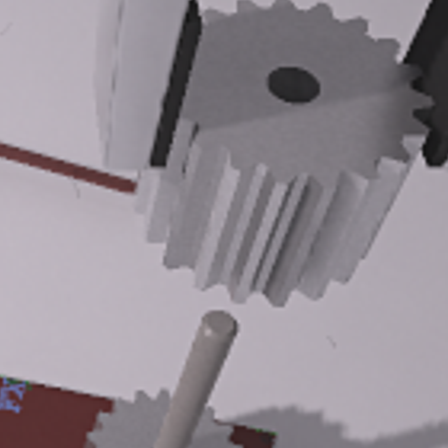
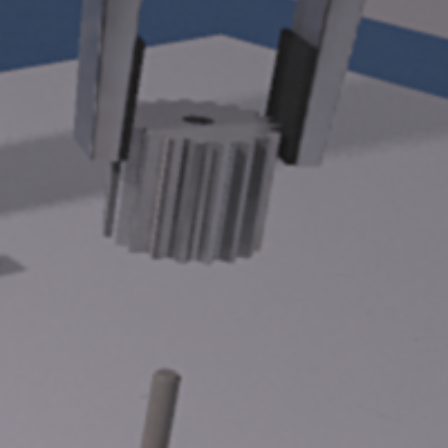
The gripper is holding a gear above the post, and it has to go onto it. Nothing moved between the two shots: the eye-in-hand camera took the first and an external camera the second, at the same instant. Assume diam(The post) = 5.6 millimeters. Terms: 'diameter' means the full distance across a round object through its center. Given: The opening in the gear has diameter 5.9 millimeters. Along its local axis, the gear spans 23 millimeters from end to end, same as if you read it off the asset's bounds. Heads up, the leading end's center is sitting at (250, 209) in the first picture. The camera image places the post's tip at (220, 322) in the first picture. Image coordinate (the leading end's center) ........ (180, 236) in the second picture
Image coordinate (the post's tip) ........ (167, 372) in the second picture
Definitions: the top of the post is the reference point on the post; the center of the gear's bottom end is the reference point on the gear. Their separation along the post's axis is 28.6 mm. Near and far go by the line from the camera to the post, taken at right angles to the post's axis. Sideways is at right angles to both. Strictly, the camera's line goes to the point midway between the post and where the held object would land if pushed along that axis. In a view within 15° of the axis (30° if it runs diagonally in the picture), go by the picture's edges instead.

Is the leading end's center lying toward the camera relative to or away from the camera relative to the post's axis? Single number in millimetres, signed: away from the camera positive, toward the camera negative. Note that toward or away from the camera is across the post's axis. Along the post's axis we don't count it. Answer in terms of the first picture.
-2
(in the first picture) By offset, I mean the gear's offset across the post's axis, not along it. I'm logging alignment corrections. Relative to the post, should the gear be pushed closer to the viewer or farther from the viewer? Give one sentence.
It should be pushed farther from the viewer.
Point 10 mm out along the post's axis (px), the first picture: (235, 285)
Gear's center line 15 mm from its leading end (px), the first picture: (277, 130)
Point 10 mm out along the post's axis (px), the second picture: (175, 326)
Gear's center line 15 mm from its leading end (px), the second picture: (192, 160)
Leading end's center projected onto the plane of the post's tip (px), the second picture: (157, 374)
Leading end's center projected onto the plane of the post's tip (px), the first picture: (206, 326)
